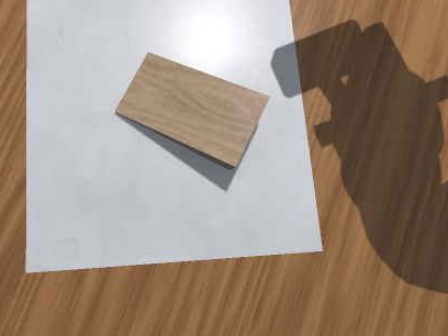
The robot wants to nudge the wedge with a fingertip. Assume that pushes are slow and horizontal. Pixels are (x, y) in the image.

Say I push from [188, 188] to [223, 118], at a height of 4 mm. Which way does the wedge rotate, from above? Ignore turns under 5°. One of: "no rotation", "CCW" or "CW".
CCW
